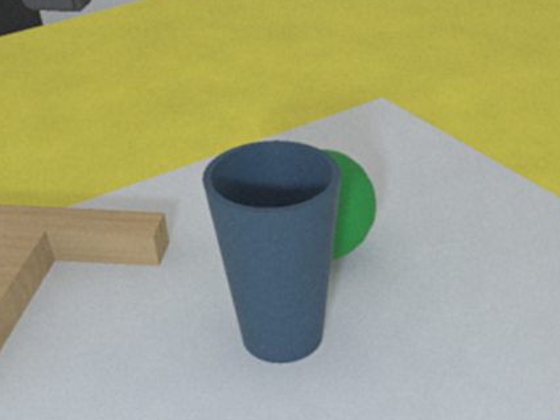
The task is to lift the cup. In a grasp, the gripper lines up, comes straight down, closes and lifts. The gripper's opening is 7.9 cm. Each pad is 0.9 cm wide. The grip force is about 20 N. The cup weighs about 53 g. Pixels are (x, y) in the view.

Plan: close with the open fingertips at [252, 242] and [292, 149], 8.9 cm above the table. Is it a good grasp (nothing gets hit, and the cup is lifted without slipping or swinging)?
Yes.
